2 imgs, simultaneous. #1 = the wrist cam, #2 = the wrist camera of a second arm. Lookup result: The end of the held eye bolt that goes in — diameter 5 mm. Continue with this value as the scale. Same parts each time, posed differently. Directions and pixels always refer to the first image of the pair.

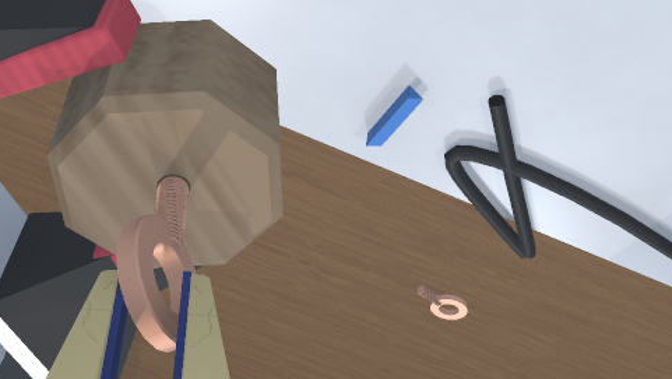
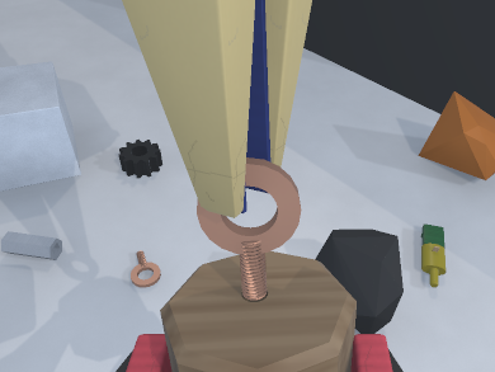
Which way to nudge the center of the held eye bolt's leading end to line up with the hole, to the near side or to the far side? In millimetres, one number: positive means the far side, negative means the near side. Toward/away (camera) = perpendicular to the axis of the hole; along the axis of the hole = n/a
0.0
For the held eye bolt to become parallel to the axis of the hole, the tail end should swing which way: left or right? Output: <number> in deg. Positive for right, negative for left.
0
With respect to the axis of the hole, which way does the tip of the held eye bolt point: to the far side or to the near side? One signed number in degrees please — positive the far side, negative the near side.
0
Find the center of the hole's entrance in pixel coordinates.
(173, 187)
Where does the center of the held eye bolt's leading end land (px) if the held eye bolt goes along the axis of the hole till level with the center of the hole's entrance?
(173, 187)
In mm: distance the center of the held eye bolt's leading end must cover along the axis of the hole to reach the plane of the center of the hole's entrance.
0.1 mm

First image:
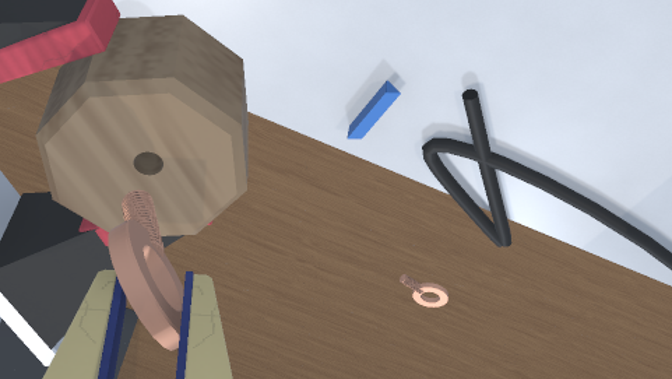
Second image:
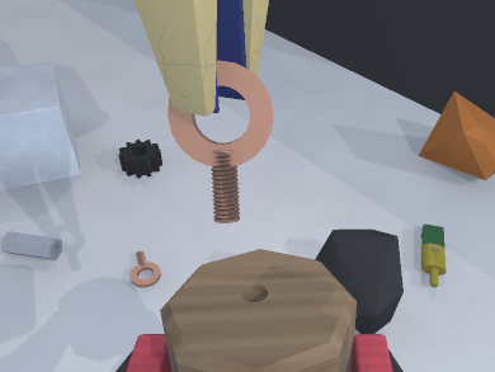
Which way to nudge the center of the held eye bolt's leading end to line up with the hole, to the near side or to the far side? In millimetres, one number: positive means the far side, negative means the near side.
5.0
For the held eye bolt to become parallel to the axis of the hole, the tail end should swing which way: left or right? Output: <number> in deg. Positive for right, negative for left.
-12
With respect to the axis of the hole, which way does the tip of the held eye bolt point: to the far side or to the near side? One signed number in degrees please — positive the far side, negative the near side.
9
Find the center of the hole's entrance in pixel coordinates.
(148, 163)
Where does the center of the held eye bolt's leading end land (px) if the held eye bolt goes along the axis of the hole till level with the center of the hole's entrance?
(147, 140)
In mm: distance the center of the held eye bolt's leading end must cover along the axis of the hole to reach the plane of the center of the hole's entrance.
15.6 mm
